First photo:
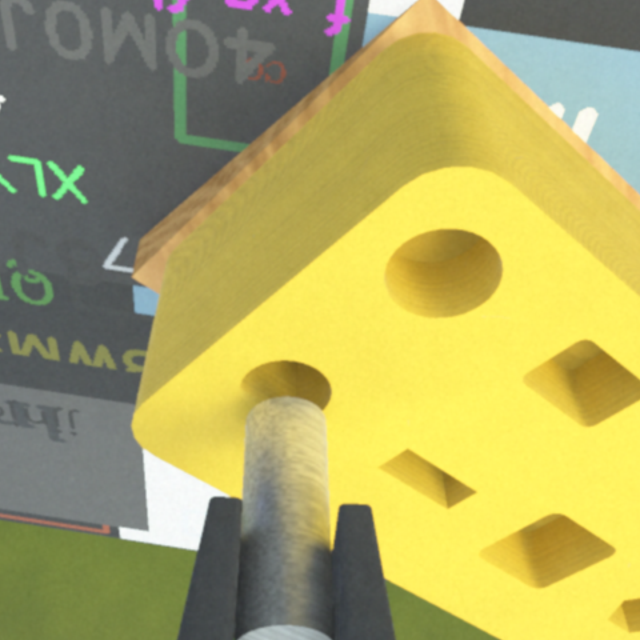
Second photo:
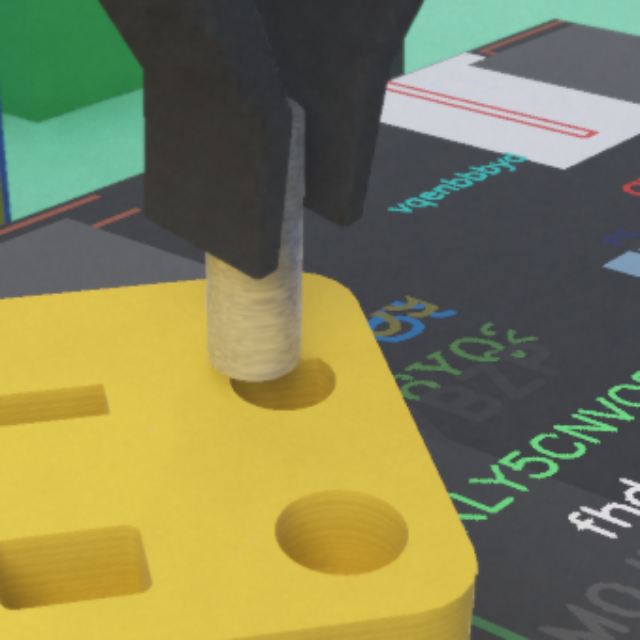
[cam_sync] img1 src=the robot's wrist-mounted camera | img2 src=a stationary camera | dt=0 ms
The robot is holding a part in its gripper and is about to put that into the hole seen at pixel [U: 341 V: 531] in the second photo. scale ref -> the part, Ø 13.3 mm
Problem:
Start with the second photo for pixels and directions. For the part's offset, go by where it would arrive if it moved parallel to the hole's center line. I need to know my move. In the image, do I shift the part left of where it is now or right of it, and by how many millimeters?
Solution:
Right of it, 12.4 mm
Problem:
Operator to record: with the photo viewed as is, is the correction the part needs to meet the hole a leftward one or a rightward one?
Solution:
Rightward
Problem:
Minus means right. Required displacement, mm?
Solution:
-12.4 mm
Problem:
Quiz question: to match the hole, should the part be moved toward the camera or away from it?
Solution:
Toward it
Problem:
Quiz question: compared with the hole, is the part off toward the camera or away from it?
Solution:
Away from it
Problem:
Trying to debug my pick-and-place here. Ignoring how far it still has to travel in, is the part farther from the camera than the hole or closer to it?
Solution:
Farther
